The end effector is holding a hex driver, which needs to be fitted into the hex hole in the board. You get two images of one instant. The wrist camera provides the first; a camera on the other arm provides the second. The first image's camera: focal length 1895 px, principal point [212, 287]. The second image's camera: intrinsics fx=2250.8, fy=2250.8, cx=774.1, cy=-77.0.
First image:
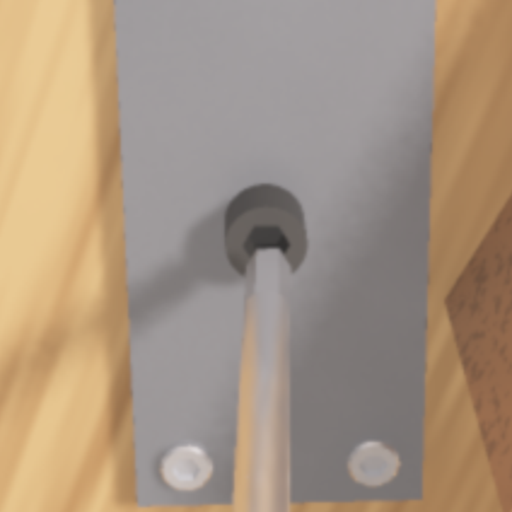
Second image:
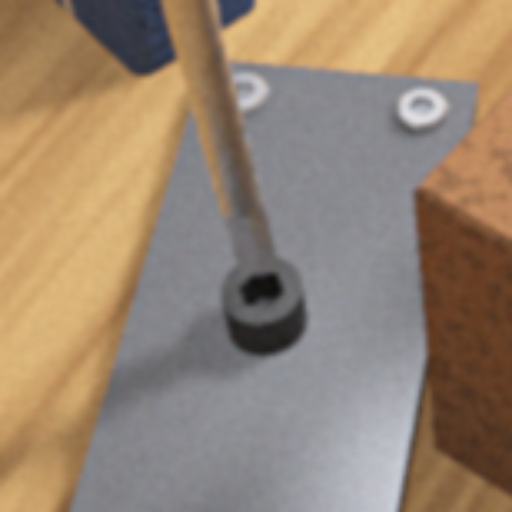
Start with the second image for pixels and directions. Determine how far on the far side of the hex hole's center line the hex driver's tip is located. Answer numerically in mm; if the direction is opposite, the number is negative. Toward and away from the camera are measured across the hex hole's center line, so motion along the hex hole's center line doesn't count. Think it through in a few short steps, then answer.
The second image: leading end at [256, 259], hex hole at [261, 289]
The first image: leading end at [268, 265], hex hole at [266, 245]
Let g be the gap along the axis, d the offset away from the second image's camera, and s the offset to the right in the second image
s ≈ 0.0 mm
In the second image it looks 3.0 mm out along the axis: 0.57 g + 0.82 d = 3.0
In the first image it looks 2.0 mm out along the axis: 0.4 g - 0.88 d - 0.26 s = 2.0
Solving: g = 5.2 mm, d = 0.1 mm
Answer: 0.1
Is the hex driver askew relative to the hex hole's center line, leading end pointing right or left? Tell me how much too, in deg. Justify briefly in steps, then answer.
Leading end at [256, 259]
30 mm back along its center line: [206, 71]
If it were straight, that would be at [223, 69]
The difference has a component of 16.6 px left
At about 11.46 px/mm, that's 16.6 / 11.46 = 1.4 mm
Its rear end leans asin(1.4 / 30) = 3° that way, so its leading end points right
Answer: Right, 3°
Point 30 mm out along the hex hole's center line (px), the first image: [278, 387]
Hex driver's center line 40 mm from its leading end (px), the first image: [261, 484]
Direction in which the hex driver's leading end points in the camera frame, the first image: [0.04, -0.43, 0.90]
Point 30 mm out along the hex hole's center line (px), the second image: [229, 105]
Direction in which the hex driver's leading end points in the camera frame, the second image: [-0.02, 0.67, 0.74]
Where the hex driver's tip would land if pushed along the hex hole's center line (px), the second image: [261, 288]
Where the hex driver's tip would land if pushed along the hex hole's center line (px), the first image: [266, 244]
